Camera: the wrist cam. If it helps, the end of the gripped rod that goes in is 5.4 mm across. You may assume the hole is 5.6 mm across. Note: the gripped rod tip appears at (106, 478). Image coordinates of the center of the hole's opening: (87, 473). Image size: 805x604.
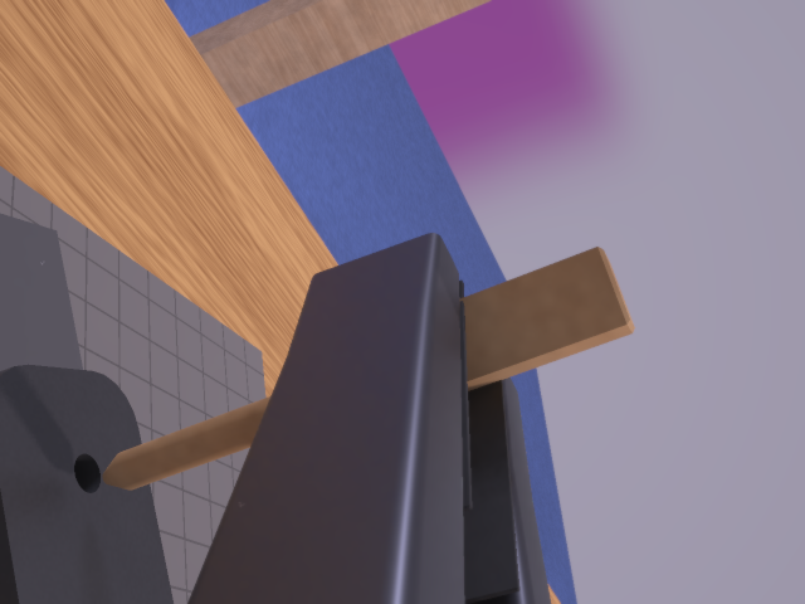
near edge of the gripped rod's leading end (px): (103, 479)
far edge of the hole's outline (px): (99, 469)
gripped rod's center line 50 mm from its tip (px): (439, 355)
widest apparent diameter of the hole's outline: 40 px
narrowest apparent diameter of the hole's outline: 25 px
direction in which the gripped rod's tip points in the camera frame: [-0.91, 0.35, 0.24]
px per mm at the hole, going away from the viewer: 4.5
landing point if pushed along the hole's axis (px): (83, 485)
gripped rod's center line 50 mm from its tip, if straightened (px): (443, 372)
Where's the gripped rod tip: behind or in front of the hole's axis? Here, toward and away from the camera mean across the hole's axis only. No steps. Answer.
in front
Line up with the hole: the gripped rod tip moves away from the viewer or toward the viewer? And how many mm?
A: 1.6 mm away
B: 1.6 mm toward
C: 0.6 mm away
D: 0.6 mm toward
A
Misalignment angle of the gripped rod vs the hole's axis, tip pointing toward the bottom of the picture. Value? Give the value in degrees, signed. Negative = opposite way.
2
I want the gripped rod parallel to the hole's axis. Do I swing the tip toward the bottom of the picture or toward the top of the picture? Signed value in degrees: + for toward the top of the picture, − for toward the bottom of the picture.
2
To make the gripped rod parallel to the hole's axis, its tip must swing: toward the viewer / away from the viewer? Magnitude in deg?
away, 1°
